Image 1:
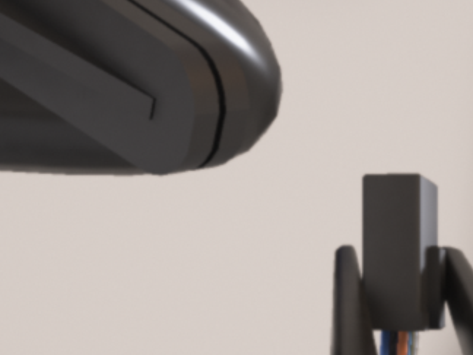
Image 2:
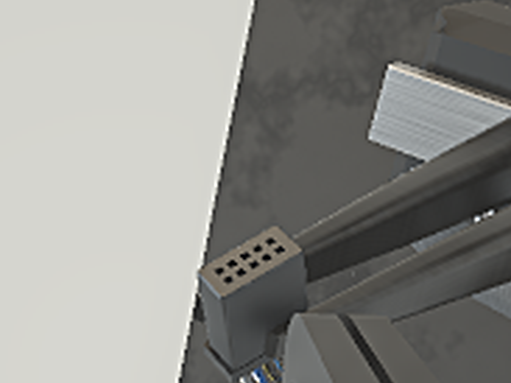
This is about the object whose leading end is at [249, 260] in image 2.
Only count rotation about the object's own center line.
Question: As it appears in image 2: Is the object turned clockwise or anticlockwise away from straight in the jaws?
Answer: Clockwise
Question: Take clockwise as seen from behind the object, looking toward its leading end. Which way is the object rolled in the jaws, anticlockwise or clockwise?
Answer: Anticlockwise
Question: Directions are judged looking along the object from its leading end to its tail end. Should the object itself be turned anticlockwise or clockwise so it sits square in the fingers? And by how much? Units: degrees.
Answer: Anticlockwise, 19°
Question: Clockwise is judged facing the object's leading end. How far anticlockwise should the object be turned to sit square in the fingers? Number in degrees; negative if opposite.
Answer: 19
